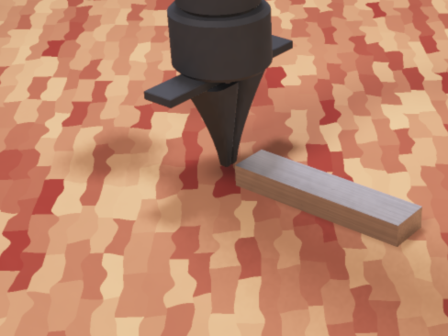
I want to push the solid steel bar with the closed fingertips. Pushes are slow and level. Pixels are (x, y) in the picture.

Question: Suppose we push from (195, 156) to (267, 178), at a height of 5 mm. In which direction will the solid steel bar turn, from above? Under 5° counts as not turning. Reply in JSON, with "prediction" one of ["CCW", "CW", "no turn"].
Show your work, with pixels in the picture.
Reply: In the picture, it goes mostly right.
The center of mass is at (325, 195).
The push's line passes through the center of mass.
Pushing right, through the center of mass, slides it with almost no turn.
Answer: {"prediction": "no turn"}
